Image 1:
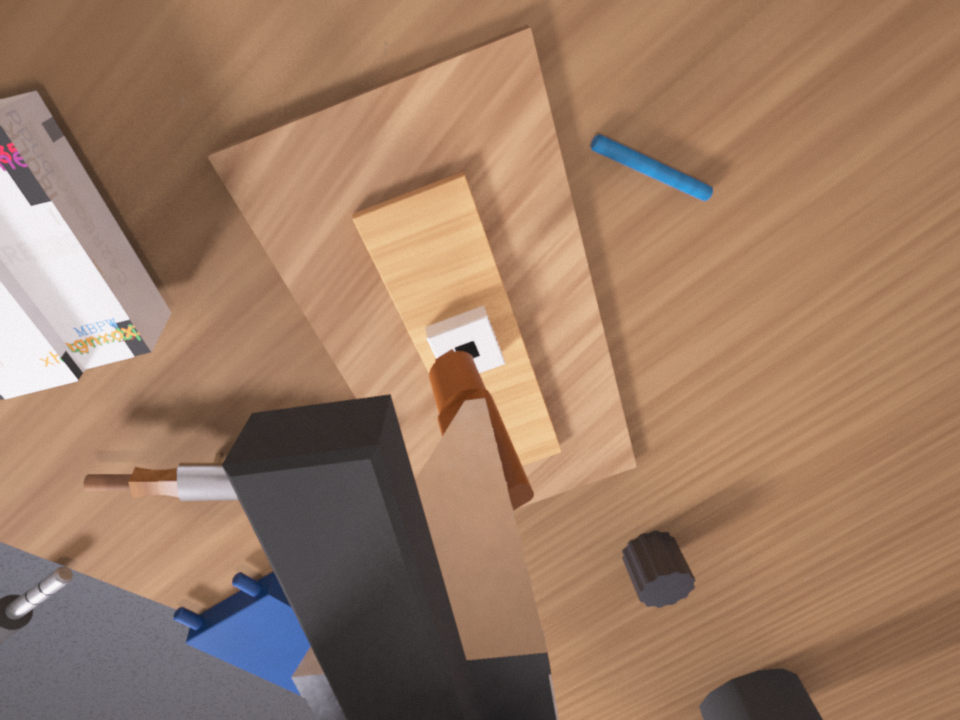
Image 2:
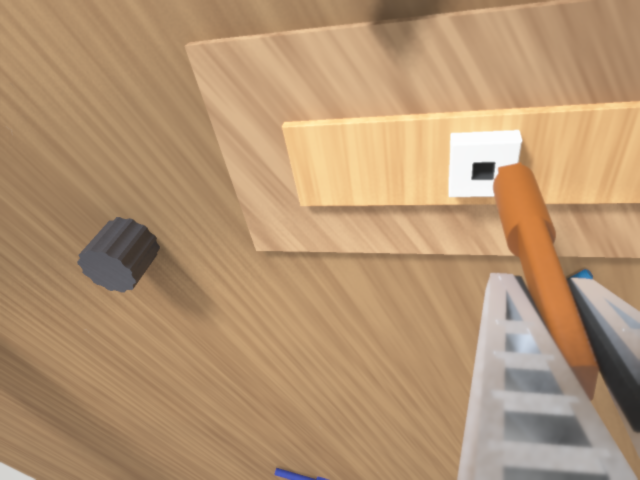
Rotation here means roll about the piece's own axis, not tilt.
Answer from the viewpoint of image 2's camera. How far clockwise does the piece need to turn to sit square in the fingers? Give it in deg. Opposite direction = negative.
+20

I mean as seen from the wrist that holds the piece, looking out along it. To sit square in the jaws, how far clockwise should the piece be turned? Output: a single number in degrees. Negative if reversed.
+20

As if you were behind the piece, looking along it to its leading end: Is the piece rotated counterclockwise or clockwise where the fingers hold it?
Counterclockwise

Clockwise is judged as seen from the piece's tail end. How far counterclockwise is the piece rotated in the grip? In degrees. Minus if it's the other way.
+20

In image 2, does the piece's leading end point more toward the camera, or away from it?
Away
